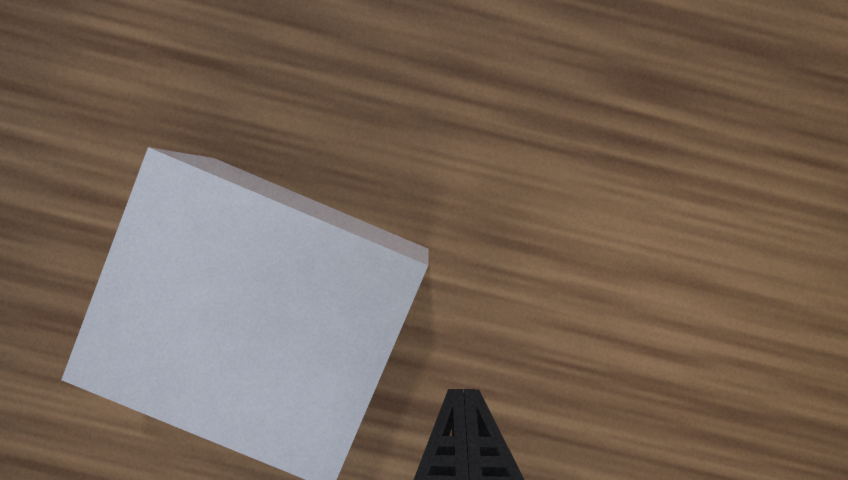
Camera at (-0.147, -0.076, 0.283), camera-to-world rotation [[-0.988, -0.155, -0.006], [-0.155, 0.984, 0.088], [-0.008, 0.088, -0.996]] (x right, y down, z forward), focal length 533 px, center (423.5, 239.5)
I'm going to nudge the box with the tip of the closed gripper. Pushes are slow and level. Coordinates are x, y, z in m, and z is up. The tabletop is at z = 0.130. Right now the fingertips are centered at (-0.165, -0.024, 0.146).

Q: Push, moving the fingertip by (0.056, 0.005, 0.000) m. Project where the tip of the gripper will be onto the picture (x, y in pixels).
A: (250, 386)

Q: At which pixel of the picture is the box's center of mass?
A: (266, 306)

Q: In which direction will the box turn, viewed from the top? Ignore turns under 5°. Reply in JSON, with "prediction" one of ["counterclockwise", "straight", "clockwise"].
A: {"prediction": "clockwise"}

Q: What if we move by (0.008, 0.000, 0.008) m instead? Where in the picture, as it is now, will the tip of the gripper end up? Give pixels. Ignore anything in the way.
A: (434, 408)

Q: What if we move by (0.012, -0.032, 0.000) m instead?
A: (438, 277)

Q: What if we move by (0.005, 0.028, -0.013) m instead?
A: (429, 472)
